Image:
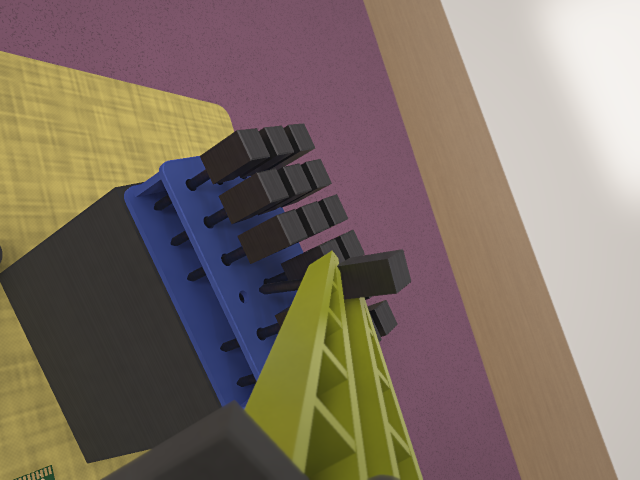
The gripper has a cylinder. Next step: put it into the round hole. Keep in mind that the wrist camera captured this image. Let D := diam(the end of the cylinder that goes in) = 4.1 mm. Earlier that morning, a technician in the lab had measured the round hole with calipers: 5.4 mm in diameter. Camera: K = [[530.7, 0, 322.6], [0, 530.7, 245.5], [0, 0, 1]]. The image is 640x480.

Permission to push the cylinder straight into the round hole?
Not yet. Swing the cylinder's tail end 12 degrees toward the top of the picture, pivoting on its tip. Then push it straight in.
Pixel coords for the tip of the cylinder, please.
[260, 289]
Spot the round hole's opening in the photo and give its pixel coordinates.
[243, 296]
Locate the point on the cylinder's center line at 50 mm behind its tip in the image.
[371, 274]
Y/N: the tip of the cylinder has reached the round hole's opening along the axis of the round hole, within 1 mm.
no
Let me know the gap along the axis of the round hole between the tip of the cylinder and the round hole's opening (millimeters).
9 mm
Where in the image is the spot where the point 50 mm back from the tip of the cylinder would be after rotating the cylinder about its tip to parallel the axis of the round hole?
[362, 245]
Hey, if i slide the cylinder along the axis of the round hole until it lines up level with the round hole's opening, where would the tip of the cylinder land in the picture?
[243, 297]
